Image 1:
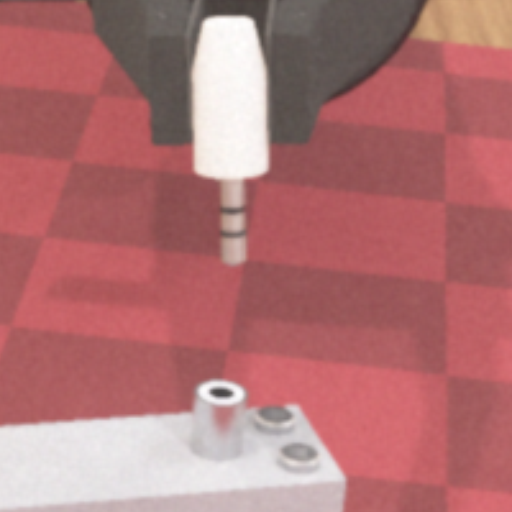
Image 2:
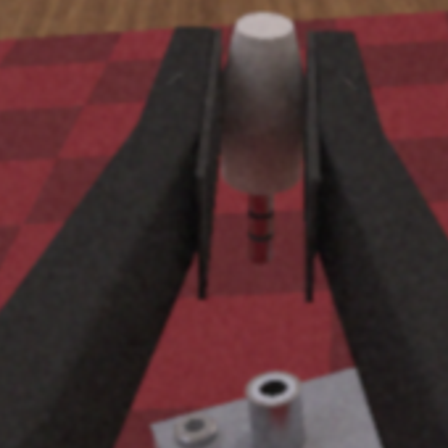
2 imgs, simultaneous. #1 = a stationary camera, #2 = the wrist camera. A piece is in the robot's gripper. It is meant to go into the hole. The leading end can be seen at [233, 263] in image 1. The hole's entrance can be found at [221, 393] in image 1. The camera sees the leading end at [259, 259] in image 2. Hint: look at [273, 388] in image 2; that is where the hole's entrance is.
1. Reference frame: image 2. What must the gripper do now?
Swing the piece's rear end 6° left and 8° to the far side, pivoting on its leading end. Then guide it straight in.
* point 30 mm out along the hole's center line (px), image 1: [239, 205]
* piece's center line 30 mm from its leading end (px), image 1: [229, 57]
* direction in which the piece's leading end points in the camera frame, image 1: [0.02, 0.96, 0.29]
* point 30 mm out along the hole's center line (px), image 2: [253, 200]
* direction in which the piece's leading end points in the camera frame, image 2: [-0.04, 0.85, 0.52]
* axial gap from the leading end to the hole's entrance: 21.1 mm
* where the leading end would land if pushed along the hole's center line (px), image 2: [273, 388]
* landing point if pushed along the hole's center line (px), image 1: [221, 393]
